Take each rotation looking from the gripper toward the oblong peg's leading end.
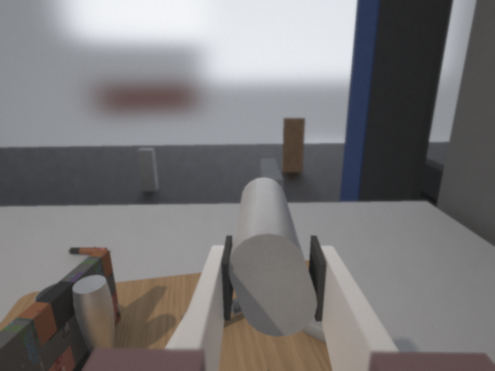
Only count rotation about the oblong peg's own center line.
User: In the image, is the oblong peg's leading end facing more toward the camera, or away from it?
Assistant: Away

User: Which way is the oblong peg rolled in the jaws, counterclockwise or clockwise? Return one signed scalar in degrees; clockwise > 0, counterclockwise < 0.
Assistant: -18

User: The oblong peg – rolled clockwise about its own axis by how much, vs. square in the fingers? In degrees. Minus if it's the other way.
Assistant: -18
